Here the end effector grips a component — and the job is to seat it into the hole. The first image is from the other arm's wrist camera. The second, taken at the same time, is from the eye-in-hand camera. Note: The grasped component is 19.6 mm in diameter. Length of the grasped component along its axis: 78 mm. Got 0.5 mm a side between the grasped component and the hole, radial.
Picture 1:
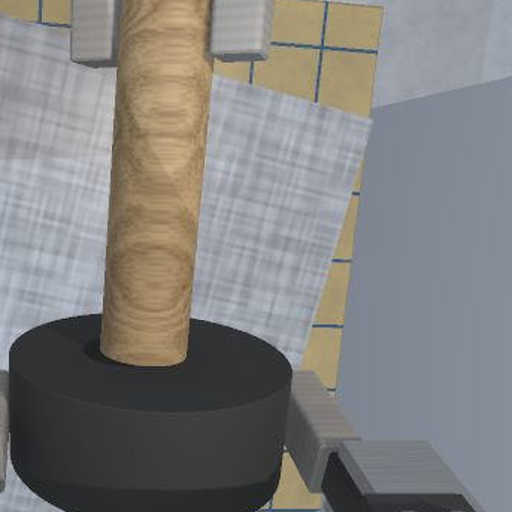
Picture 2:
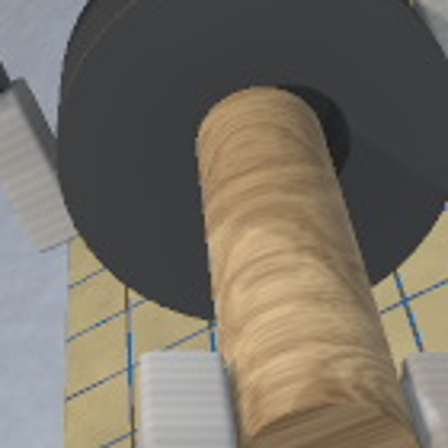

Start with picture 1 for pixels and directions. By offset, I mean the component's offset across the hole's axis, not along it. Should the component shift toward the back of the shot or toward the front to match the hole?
Toward the back

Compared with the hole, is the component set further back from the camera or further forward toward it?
Further forward

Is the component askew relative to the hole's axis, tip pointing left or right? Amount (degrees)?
1 deg left

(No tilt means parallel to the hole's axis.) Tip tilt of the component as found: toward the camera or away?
As found, the tip is tilted 2° toward the camera.

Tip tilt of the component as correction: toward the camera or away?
As correction, the tip should be tilted 2° away from the camera.
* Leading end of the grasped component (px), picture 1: (142,351)
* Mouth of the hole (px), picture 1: (127,350)
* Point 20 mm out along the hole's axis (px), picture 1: (131,266)
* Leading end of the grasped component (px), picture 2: (259,144)
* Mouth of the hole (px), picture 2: (284,145)
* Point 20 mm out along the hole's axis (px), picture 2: (301,203)
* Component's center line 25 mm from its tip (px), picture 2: (276,224)
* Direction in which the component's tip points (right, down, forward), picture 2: [0.04, -0.47, 0.88]
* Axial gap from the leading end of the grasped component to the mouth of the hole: 1 mm
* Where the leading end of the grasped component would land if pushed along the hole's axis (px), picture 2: (259,143)
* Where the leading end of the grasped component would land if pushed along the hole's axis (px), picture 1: (142,353)
